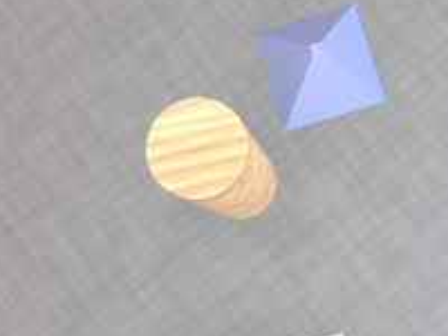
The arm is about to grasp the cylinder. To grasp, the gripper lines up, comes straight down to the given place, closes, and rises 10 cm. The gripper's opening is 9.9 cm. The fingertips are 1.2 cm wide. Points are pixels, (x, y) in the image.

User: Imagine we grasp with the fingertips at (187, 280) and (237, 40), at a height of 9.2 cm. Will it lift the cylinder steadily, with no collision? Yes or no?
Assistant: Yes
